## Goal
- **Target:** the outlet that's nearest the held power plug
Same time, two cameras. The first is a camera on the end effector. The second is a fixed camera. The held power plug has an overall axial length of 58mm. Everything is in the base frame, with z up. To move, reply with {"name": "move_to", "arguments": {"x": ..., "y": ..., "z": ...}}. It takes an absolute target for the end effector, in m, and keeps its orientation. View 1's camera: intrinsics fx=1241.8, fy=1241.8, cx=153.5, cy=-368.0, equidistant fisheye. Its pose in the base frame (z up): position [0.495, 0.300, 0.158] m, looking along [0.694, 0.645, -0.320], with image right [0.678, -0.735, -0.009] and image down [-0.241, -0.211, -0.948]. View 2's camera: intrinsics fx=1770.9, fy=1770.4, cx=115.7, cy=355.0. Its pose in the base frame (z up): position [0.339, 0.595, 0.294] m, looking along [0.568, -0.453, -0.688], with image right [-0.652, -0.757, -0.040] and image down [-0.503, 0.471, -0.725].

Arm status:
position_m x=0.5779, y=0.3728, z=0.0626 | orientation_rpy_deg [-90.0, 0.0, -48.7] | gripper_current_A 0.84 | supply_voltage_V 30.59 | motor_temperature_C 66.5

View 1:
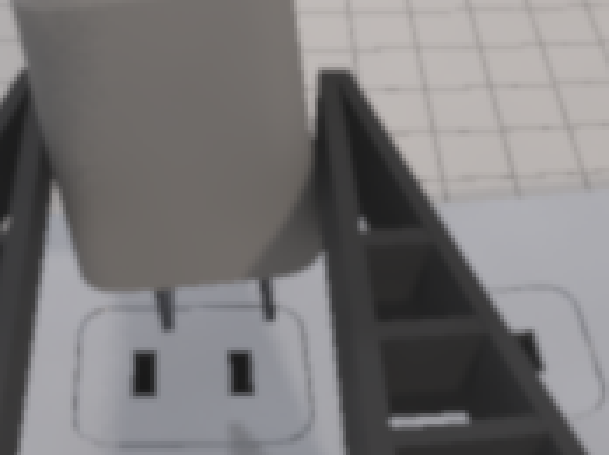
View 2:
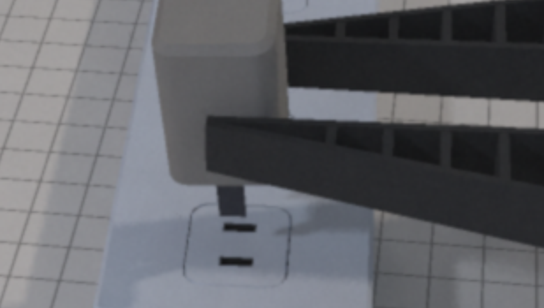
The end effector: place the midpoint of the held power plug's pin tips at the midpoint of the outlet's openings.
{"name": "move_to", "arguments": {"x": 0.5750, "y": 0.3746, "z": 0.0504}}

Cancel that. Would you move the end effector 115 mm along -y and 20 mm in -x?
{"name": "move_to", "arguments": {"x": 0.5579, "y": 0.2578, "z": 0.0626}}
